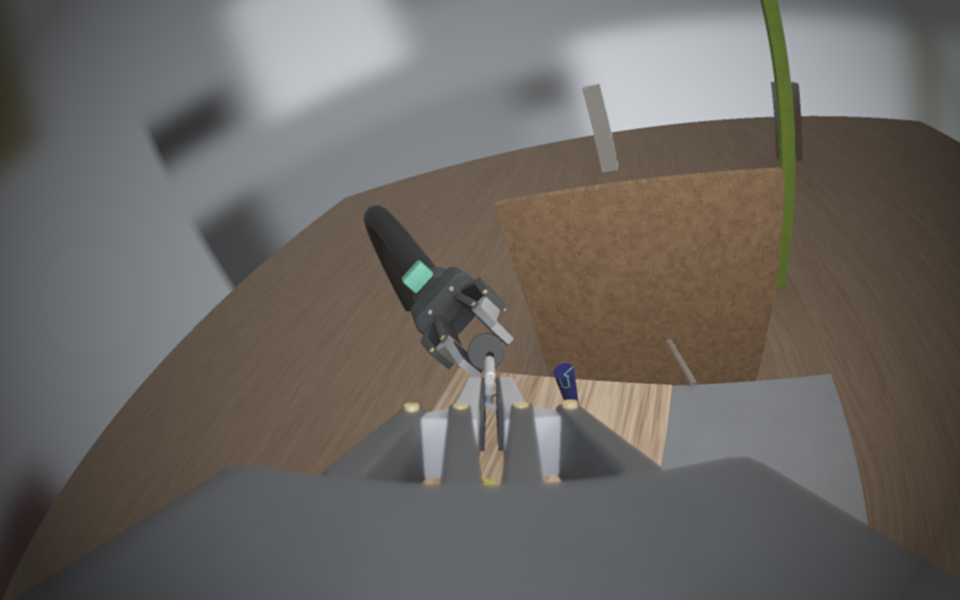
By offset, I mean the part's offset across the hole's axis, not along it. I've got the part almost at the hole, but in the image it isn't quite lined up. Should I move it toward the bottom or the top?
bottom

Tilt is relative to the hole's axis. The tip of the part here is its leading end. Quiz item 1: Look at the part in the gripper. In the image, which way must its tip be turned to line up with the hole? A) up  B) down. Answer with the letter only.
B

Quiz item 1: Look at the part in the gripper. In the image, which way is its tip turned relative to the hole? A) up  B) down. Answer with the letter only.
A
